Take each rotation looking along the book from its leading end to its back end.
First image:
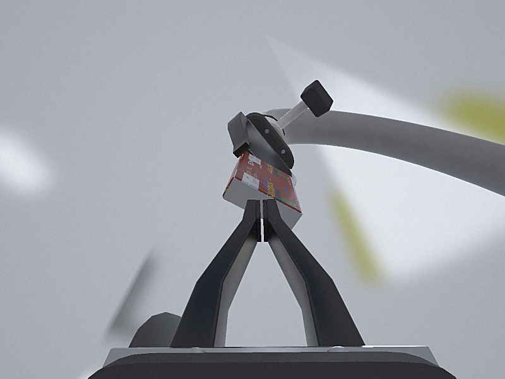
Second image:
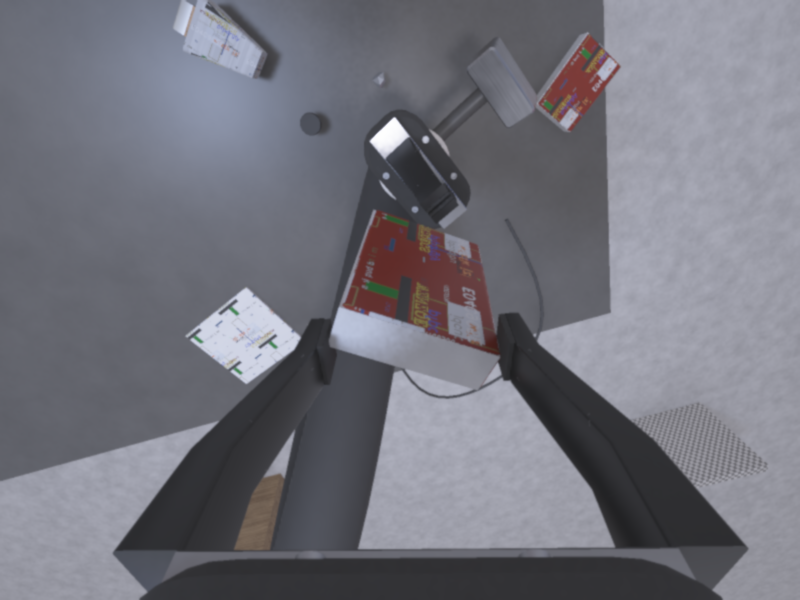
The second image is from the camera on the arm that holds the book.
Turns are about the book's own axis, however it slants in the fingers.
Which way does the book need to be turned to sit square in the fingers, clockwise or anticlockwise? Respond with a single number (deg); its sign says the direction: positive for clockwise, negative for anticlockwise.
21
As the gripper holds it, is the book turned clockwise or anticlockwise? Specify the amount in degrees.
21 degrees anticlockwise
